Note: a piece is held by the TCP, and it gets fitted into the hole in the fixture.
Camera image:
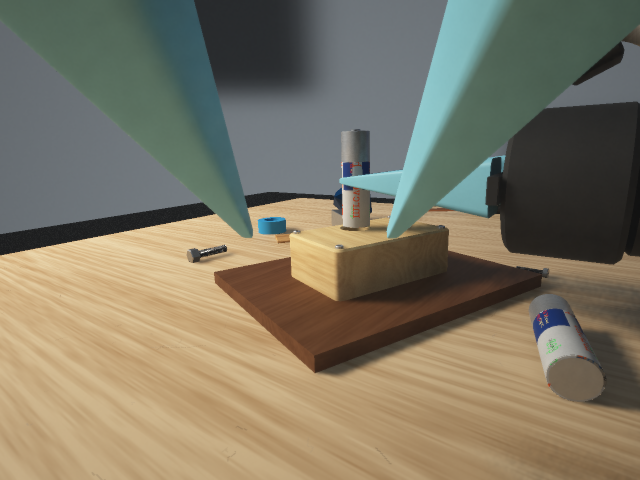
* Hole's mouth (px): [355, 227]
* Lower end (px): [356, 225]
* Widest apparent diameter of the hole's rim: 28 px
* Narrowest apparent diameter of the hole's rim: 6 px
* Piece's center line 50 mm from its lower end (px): [355, 159]
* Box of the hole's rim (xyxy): [341, 224, 369, 230]
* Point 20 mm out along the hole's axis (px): [355, 202]
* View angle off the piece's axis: 78 degrees
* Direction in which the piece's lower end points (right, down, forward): [0.03, 0.97, 0.23]

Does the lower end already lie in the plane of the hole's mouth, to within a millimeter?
No
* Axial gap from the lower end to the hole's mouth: 2.7 mm
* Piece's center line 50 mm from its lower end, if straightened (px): [355, 159]
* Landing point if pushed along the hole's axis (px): [356, 228]

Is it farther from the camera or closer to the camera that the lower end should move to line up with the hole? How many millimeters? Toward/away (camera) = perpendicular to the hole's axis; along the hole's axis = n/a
Can't tell exactly from this view: somewhere between 8.0 mm closer and 9.0 mm farther. I'd look again from closer, or from another side.
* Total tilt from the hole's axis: 0 degrees
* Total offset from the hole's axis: 4.8 mm
